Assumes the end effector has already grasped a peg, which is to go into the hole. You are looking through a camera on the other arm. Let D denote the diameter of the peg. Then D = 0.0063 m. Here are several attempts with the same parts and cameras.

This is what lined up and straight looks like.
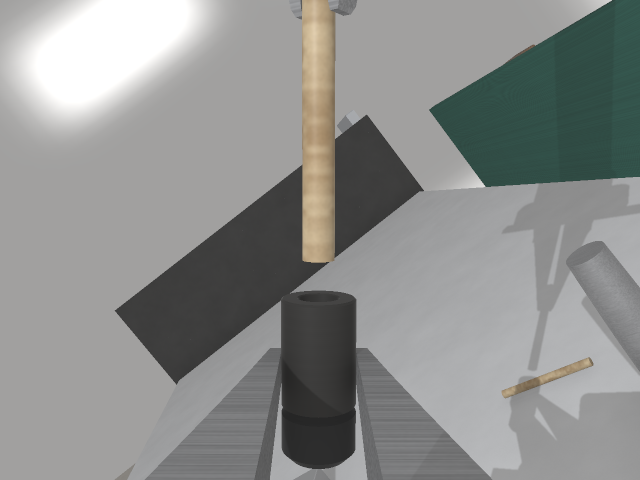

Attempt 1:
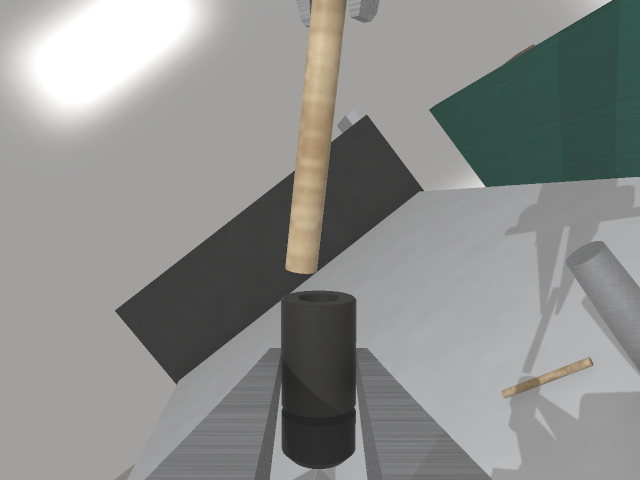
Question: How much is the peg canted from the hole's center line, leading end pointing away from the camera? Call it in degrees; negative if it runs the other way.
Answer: 5

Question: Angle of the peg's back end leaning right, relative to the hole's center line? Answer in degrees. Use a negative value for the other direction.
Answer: 6
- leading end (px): (301, 269)
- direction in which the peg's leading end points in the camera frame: [-0.11, 0.98, 0.17]

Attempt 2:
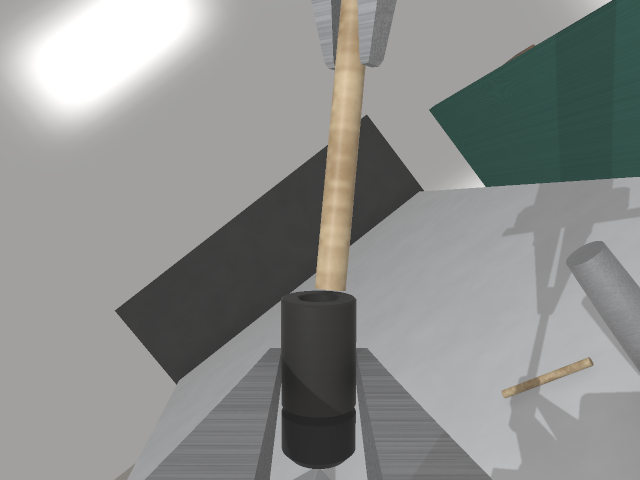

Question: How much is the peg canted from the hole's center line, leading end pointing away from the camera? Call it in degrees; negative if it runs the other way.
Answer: -9

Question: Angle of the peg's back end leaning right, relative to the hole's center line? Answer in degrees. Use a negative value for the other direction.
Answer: 5
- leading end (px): (330, 289)
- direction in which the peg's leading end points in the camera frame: [-0.09, 0.99, -0.06]

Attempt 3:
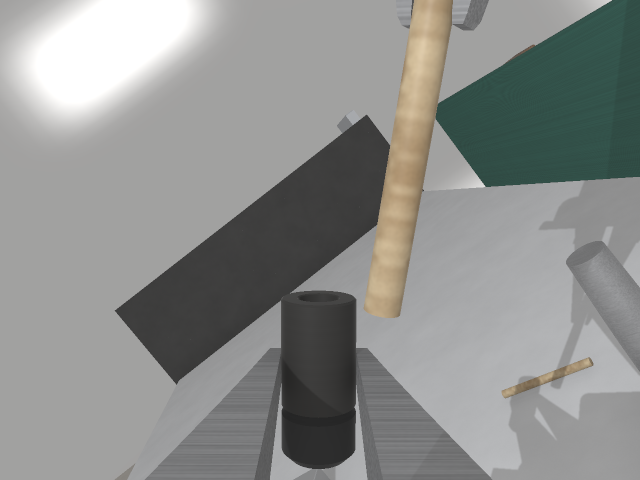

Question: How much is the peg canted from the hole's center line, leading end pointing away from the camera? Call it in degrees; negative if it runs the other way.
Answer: 6

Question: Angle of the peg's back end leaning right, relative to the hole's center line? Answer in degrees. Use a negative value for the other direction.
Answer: 8
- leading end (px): (381, 311)
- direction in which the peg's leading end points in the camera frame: [-0.14, 0.97, 0.20]

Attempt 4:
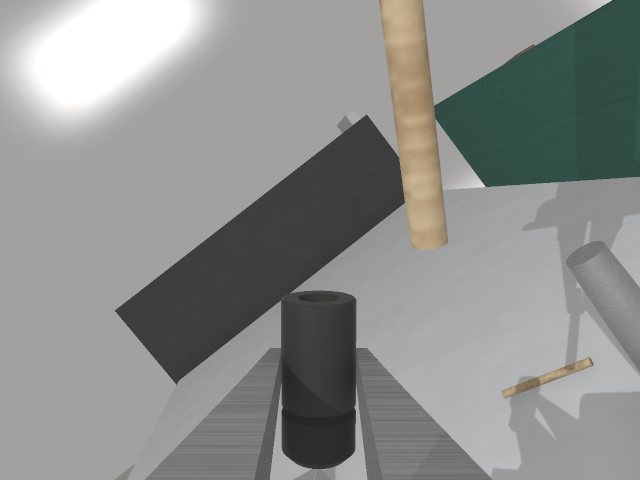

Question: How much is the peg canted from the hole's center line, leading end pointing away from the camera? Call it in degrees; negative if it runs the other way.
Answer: 15

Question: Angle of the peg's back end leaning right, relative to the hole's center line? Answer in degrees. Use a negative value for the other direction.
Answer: -9
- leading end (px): (429, 242)
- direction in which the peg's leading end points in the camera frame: [0.17, 0.93, 0.32]

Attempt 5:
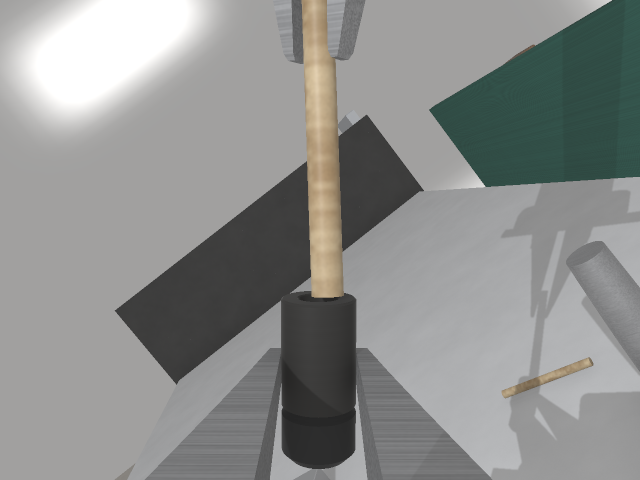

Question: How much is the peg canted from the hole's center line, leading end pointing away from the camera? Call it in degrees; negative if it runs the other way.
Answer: -6

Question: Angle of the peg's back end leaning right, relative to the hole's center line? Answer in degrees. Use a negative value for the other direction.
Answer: -2
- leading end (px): (327, 296)
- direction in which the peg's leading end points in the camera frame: [0.03, 1.00, -0.02]

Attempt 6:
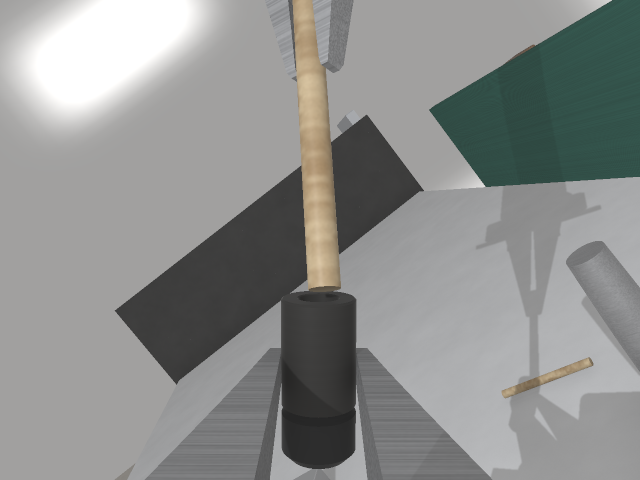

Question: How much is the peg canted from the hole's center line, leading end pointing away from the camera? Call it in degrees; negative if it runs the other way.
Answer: -21

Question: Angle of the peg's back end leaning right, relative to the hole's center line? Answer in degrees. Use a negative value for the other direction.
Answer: -3
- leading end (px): (324, 289)
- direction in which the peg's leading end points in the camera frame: [0.06, 0.96, -0.27]

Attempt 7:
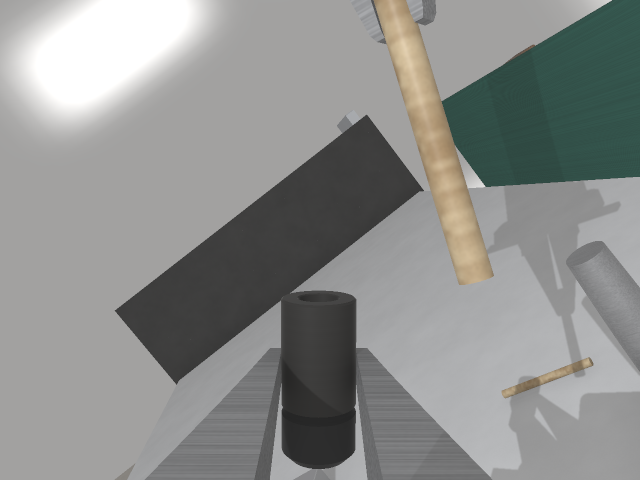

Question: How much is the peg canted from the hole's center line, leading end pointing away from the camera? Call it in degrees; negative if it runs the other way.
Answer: -4

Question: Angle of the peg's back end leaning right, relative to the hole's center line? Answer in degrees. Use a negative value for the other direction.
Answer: -17
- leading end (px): (476, 279)
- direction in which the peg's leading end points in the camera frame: [0.28, 0.96, -0.02]
